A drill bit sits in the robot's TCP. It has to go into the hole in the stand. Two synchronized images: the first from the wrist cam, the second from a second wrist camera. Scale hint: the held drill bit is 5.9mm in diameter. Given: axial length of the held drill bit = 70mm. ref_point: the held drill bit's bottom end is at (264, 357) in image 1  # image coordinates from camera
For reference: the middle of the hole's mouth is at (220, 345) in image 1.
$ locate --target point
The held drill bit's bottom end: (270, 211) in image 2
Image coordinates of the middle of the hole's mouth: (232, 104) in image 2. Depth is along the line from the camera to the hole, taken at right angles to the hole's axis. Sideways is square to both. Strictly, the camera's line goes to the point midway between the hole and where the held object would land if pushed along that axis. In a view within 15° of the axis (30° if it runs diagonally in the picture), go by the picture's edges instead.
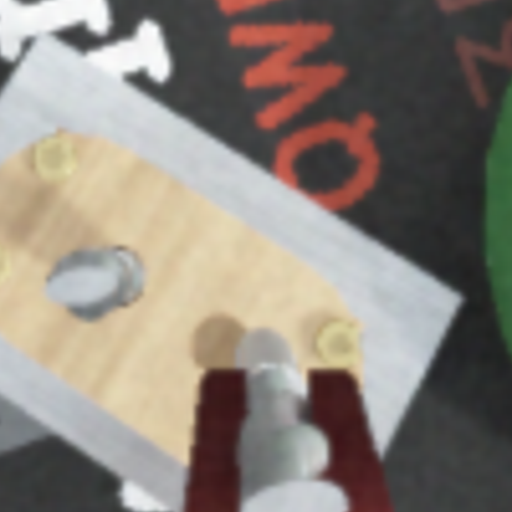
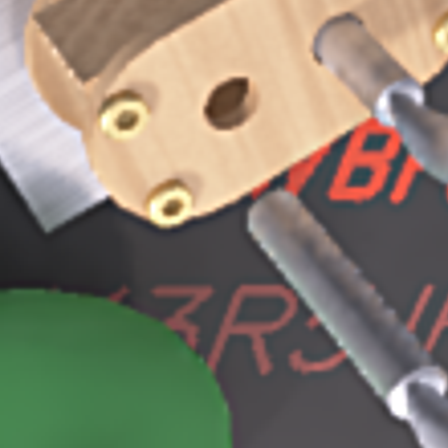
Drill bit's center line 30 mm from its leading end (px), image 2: (415, 387)
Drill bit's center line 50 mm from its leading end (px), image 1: (281, 444)
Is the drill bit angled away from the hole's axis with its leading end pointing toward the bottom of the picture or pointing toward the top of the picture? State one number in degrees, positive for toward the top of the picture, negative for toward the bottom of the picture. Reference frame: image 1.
2.6
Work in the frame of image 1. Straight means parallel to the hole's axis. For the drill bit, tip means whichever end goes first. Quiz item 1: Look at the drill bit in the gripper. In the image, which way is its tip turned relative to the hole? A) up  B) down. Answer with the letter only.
A
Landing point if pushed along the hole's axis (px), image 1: (258, 348)
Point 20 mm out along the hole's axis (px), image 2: (319, 206)
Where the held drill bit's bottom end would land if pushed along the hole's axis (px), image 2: (208, 134)
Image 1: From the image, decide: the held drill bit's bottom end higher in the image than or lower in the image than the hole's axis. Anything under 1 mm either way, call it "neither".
neither
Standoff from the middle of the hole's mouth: 15 mm
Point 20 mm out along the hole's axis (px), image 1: (223, 358)
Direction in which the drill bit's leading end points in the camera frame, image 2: [-0.49, -0.59, 0.64]
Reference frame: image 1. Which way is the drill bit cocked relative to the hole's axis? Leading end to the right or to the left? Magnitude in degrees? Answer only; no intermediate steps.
Right, 1.3 degrees
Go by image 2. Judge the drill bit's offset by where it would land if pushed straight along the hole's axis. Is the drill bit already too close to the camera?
No
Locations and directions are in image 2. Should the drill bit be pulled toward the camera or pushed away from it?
pulled
